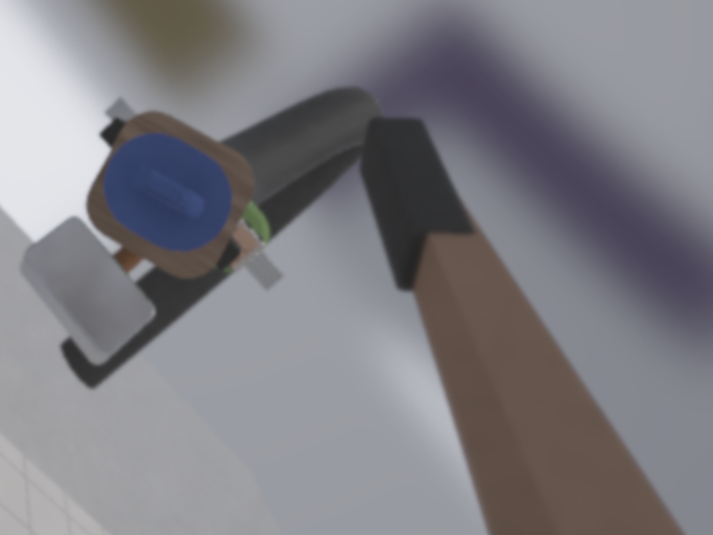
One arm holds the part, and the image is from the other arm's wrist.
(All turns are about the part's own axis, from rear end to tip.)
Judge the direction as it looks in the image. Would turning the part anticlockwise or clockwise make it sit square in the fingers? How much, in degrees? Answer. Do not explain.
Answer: 19° clockwise
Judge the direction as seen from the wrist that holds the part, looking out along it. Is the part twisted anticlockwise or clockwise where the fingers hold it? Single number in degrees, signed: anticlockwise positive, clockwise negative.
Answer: -19
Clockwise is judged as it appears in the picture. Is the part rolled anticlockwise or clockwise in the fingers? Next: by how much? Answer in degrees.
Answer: 19° anticlockwise
